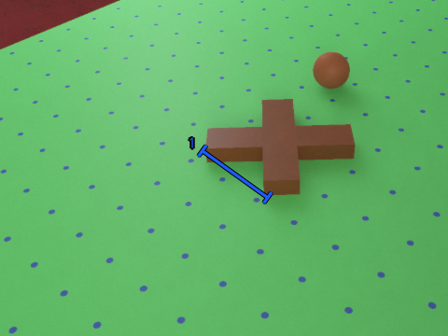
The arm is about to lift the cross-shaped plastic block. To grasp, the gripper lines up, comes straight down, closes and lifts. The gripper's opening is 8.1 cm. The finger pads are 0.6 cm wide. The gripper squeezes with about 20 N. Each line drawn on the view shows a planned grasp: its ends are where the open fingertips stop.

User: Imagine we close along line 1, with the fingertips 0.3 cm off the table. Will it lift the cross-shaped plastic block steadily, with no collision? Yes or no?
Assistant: No
